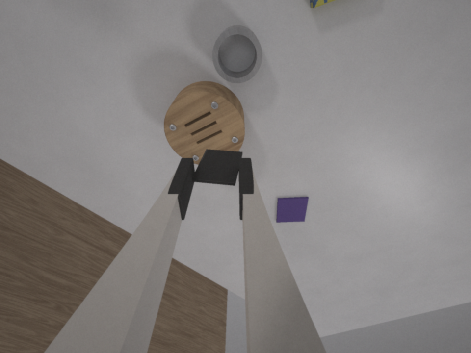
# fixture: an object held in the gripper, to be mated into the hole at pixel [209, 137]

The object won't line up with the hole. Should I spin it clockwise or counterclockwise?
Spin it 27° counterclockwise.
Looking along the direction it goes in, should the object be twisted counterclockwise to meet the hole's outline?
Yes.
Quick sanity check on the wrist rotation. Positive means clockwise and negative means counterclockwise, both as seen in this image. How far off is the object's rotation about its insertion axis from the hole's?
27°
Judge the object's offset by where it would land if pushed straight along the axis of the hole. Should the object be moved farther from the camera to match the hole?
Yes
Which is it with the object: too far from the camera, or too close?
Too close to the camera, 15.1 mm.
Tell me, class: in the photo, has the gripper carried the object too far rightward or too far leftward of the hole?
It has carried it too far rightward.
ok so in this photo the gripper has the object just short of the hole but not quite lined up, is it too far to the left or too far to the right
too far to the right
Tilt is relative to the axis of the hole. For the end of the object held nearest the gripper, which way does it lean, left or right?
left
